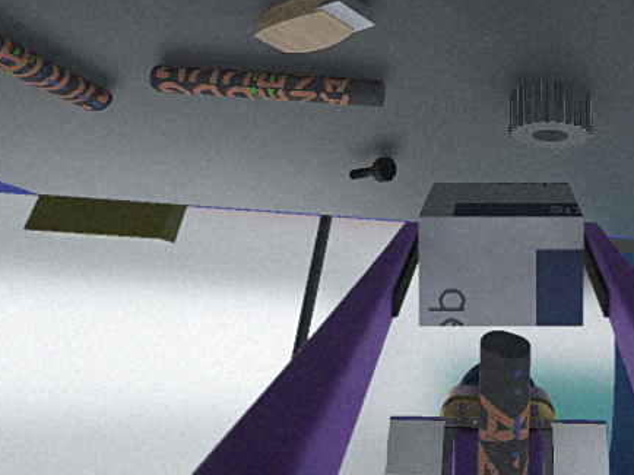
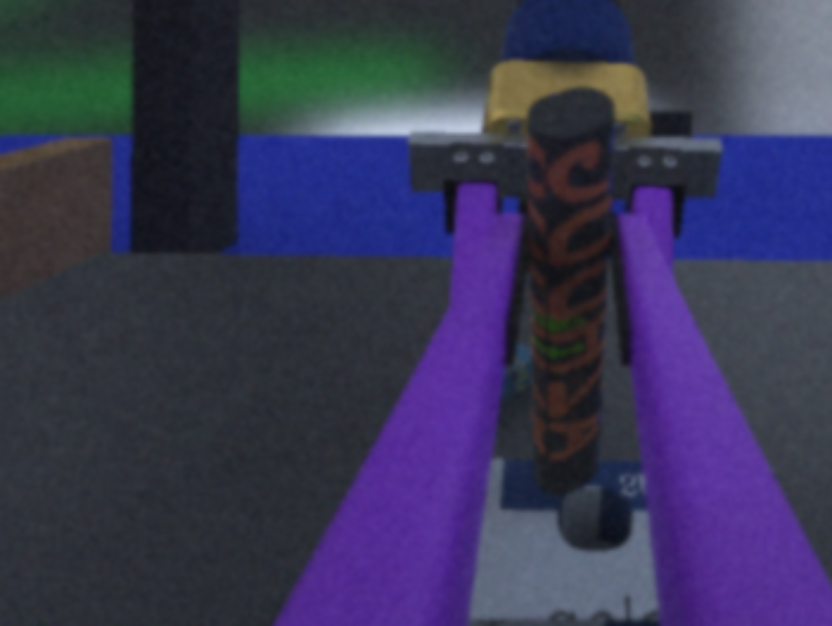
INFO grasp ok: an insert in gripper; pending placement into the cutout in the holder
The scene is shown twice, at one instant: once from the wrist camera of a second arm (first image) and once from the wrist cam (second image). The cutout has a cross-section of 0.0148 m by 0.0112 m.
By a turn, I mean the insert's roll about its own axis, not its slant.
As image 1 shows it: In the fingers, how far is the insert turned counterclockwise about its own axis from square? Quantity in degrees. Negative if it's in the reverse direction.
-26
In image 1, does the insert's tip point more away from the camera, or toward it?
Toward
